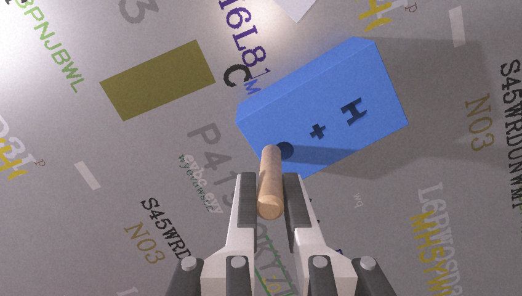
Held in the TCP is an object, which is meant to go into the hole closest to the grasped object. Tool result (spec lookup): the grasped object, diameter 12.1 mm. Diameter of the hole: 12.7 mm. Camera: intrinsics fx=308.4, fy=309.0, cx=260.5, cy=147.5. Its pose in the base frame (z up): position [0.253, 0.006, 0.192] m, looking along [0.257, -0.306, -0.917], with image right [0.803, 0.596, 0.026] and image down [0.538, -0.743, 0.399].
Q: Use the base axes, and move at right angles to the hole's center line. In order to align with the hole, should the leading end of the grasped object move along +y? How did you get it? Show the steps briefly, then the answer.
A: Move right ≈ 8.0 mm, along [0.68, 0.74, 0.00]
Move farther from the camera ≈ 1.0 mm, along [0.74, -0.68, 0.00]
y: 8.0 × 0.74 + 1.0 × -0.68 = 5.2 mm
So: Yes

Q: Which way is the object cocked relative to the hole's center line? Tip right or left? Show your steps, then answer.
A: Tip at (271, 152)
50 mm back along its center line: (270, 186)
If it were straight, that would be at (277, 194)
The difference has a component of 5.2 px left
At about 2.05 px/mm, that's 5.2 / 2.05 = 2.5 mm
Its rear end leans asin(2.5 / 50) = 3° that way, so its tip points right
So: Right

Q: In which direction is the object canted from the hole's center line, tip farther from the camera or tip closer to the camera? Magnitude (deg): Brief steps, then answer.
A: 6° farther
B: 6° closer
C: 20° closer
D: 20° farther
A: If it were straight, the object would be seen about 25° from end-on
It's seen about 19° from end-on
Its rear end leans 25 - 19 = 6° closer to the camera, so its tip points farther from the camera
So: A

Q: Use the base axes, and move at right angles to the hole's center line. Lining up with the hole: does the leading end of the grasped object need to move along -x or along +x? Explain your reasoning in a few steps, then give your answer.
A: Move right ≈ 8.0 mm, along [0.68, 0.74, 0.00]
Move farther from the camera ≈ 1.0 mm, along [0.74, -0.68, 0.00]
x: 8.0 × 0.68 + 1.0 × 0.74 = 6.2 mm
So: +x

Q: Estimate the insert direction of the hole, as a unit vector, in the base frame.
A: [0.00, 0.00, -1.00]

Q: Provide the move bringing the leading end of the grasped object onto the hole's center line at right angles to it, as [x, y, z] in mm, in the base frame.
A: [6.2, 5.2, 0.0]

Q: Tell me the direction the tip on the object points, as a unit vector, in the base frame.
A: [0.11, -0.03, -0.99]
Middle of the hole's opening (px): (283, 150)
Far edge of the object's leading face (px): (272, 158)
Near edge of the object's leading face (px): (270, 146)
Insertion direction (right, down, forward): [-0.03, -0.40, 0.92]
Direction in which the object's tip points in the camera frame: [0.04, -0.31, 0.95]
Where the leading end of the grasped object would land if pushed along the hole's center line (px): (271, 151)
